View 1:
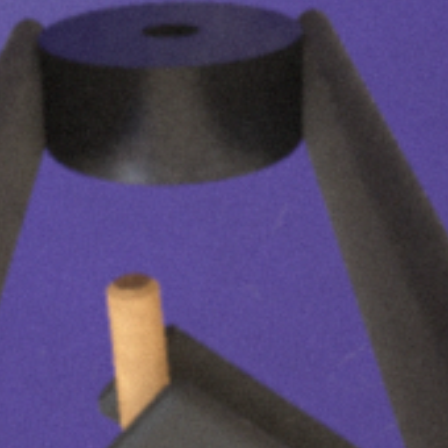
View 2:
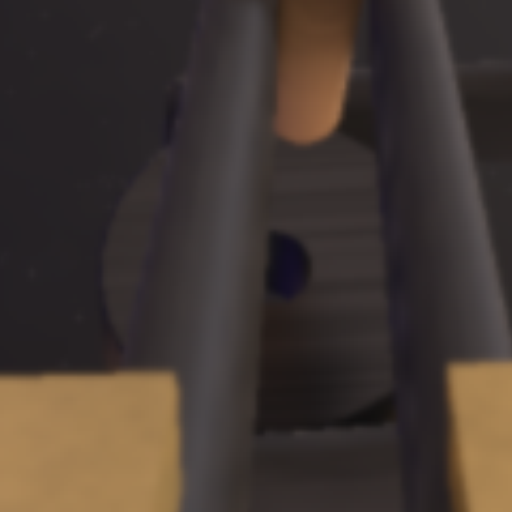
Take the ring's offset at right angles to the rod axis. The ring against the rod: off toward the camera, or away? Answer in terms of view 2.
toward the camera
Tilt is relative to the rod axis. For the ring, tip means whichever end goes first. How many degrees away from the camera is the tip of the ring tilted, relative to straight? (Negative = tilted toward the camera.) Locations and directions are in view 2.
3°
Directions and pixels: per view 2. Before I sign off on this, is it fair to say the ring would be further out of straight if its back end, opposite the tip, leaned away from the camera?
No
